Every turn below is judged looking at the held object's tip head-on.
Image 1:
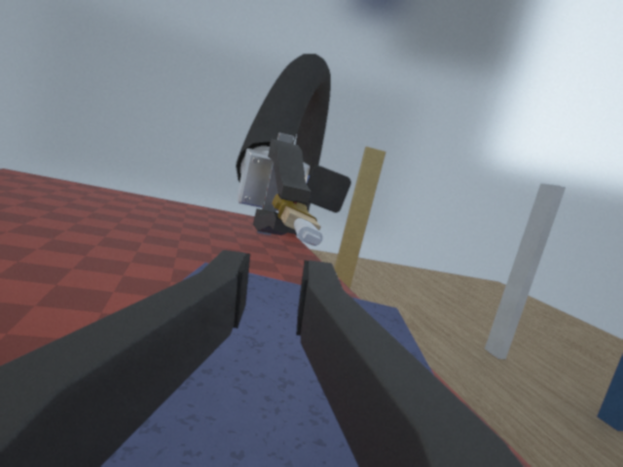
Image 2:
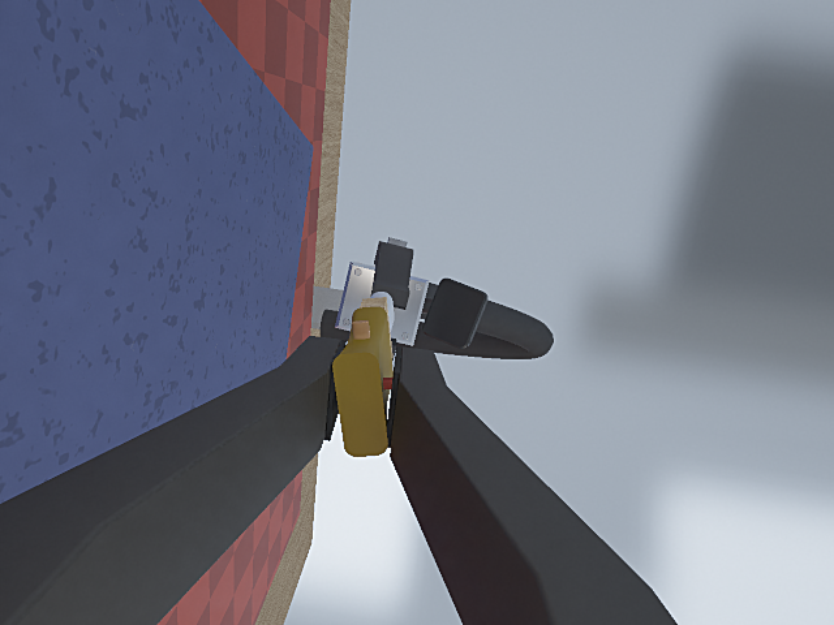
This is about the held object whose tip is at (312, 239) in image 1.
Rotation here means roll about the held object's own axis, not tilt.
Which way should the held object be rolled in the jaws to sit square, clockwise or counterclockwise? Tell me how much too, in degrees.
Counterclockwise, 12 deg

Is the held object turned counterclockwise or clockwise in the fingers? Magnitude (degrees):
Clockwise, 12 deg
